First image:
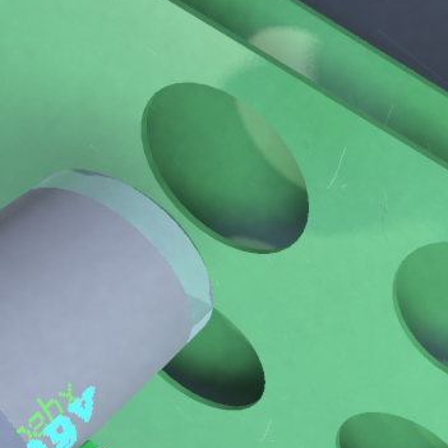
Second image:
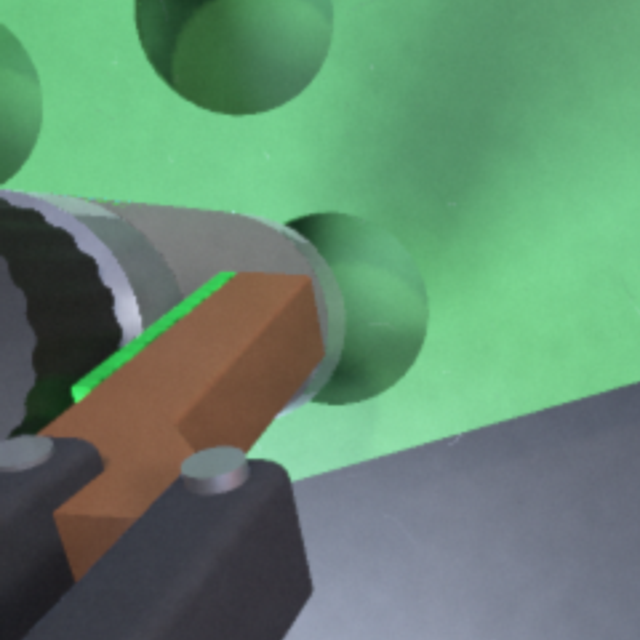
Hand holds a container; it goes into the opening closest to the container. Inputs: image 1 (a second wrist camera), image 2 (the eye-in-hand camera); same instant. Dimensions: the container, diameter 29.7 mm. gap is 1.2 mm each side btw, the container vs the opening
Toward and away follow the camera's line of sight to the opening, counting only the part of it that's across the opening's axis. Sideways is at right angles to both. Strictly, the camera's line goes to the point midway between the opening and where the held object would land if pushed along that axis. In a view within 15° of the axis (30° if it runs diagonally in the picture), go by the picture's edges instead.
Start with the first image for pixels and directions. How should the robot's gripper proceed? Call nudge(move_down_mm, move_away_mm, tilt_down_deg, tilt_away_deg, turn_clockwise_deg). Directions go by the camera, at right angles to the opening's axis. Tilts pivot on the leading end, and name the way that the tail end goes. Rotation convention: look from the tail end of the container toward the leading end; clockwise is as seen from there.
nudge(-0.5, 0.5, 0, 0, 0)
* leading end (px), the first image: (134, 251)
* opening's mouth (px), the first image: (224, 173)
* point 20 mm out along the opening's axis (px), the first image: (152, 232)
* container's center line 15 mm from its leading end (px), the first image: (67, 306)
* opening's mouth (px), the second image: (331, 309)
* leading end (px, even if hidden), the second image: (247, 318)
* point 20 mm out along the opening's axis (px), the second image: (271, 313)
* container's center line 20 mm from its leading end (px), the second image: (163, 324)
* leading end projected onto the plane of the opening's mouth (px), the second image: (328, 311)
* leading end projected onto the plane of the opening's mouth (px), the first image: (228, 174)
